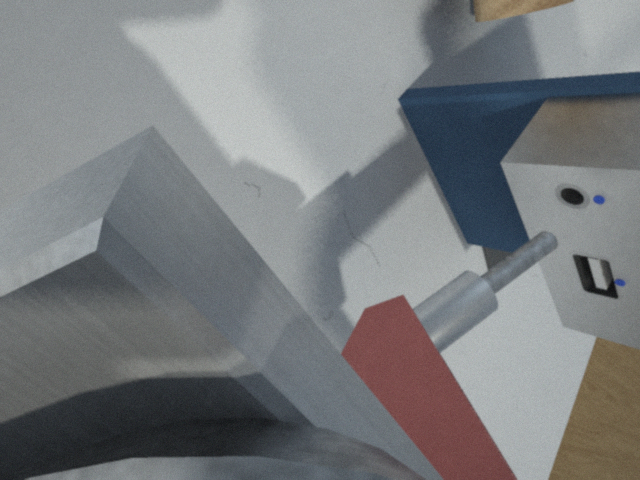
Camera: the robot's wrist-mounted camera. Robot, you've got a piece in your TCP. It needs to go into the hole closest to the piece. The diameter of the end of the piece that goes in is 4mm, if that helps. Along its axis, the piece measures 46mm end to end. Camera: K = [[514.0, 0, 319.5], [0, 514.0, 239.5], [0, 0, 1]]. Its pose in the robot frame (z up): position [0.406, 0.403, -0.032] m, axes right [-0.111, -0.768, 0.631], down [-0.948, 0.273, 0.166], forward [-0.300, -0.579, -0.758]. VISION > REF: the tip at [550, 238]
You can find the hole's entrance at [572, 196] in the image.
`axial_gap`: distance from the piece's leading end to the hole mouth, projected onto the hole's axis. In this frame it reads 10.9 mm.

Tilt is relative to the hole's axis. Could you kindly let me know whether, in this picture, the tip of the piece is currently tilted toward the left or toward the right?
The tip is tilted toward the right.
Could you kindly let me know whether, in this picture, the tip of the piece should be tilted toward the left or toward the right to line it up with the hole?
The tip should be tilted toward the left.
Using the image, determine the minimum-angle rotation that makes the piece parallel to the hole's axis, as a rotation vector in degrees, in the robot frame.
[12, 7, 10]
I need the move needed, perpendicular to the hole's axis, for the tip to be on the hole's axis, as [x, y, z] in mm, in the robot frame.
[0.4, 0.2, -0.7]
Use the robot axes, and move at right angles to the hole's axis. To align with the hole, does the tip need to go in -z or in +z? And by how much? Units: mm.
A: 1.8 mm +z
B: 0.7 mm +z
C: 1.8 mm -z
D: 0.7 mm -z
D
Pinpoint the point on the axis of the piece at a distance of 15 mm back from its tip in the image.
[492, 281]
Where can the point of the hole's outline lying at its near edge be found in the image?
[576, 189]
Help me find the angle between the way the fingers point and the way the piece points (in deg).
58
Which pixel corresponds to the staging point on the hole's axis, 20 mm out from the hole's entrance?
[523, 272]
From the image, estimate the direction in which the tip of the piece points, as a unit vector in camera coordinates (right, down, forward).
[0.82, -0.52, 0.25]
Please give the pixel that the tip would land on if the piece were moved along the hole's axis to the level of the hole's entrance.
[576, 198]
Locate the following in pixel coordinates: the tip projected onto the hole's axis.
[546, 236]
